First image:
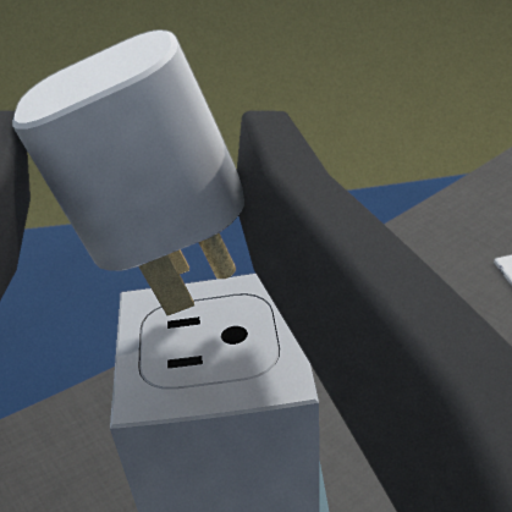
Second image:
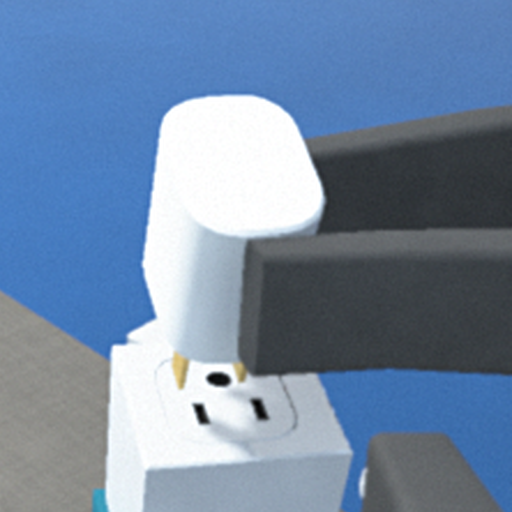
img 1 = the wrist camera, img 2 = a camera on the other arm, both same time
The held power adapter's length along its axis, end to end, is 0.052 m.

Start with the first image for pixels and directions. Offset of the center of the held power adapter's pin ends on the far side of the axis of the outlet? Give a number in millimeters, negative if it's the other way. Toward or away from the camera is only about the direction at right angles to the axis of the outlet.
6.0

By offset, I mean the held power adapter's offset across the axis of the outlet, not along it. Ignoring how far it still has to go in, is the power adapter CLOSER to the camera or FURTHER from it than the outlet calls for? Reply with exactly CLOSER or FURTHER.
FURTHER

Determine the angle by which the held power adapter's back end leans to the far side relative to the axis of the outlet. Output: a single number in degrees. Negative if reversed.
1.2

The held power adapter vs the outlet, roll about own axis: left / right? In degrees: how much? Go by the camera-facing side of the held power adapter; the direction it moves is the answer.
right, 3.3°
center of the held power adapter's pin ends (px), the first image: [201, 283]
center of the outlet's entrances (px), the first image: [207, 338]
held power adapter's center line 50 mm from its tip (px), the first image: [96, 84]
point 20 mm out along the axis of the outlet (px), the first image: [194, 266]
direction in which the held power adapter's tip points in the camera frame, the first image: [0.44, 0.80, 0.40]
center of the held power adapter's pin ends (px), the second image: [201, 356]
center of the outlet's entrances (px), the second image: [224, 396]
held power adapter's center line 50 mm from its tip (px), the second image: [240, 169]
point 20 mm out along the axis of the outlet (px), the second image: [235, 318]
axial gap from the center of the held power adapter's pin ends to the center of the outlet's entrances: 10.8 mm
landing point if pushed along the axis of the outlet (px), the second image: [197, 397]
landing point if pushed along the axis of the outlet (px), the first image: [207, 320]
